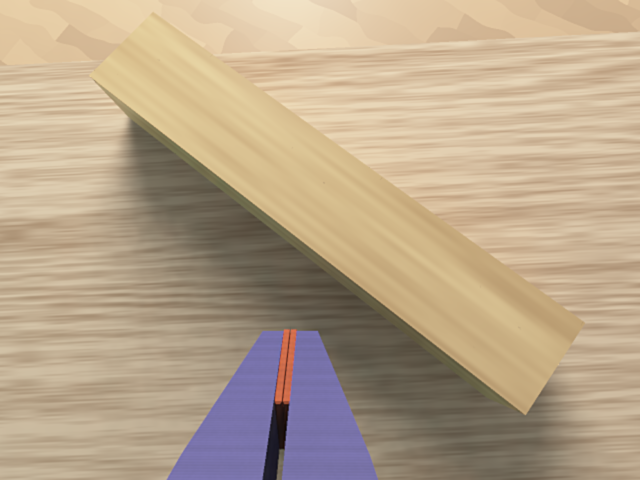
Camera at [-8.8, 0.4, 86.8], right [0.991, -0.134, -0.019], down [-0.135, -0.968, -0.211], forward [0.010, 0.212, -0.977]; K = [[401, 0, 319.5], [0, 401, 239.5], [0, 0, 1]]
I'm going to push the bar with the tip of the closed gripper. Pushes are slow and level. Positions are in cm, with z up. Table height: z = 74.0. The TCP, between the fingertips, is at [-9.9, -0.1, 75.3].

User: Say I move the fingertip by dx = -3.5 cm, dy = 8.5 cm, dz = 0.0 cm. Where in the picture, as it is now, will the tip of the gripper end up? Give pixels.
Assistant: [151, 93]

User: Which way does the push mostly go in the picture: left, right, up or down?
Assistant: up

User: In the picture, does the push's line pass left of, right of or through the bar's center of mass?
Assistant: Left of it

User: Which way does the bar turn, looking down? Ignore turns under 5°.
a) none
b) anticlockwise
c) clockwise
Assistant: c

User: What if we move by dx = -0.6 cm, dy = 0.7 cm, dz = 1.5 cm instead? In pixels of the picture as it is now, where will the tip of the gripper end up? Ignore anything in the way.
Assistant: [258, 327]

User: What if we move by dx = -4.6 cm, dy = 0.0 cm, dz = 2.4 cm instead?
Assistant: [72, 387]

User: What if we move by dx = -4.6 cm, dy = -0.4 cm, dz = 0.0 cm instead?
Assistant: [128, 388]

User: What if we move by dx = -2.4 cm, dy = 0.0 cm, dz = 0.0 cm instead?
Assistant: [204, 363]

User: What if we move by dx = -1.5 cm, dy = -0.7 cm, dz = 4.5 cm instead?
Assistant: [179, 422]

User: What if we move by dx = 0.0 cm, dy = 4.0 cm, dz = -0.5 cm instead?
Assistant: [278, 219]
